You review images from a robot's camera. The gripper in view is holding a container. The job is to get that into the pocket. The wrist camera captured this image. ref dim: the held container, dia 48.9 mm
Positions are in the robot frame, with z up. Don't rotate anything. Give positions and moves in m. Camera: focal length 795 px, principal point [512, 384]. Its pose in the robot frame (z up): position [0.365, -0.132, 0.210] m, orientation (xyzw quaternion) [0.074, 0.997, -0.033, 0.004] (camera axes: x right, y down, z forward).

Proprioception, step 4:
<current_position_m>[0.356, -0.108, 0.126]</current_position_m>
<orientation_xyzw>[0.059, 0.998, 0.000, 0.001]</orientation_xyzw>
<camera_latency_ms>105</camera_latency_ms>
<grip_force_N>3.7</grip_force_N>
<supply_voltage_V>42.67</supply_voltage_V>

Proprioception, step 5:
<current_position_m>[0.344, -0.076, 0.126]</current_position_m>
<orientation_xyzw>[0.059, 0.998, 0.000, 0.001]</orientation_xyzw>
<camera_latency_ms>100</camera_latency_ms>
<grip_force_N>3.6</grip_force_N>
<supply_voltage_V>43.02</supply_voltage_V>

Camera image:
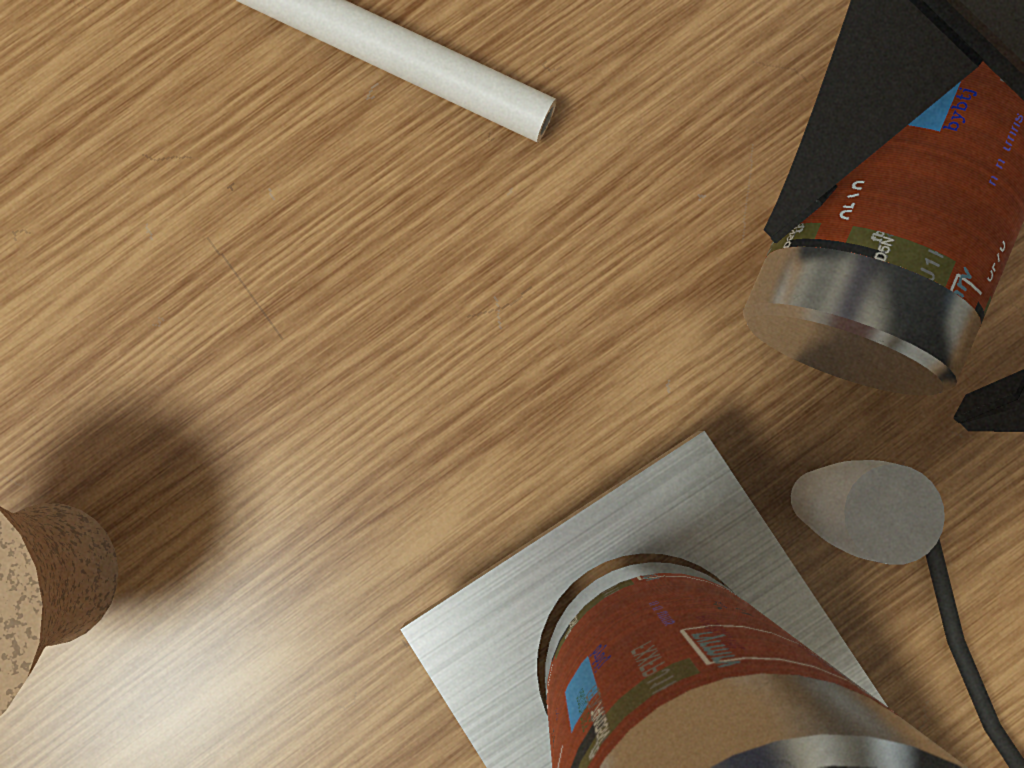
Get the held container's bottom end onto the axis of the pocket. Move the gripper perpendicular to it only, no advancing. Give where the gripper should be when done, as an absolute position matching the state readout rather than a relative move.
[0.345, -0.076, 0.126]
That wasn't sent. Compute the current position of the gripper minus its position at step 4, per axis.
[-0.012, 0.032, 0.000]
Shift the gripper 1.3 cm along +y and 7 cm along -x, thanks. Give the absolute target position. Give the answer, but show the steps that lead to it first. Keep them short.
Now at [0.344, -0.076, 0.126]
Move by [-0.070, 0.013, 0.000]
x: 0.344 - 0.070 = 0.274
y: -0.076 + 0.013 = -0.063
z: 0.126 + 0.000 = 0.126
Answer: [0.274, -0.063, 0.126]
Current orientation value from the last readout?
[0.059, 0.998, 0.000, 0.001]
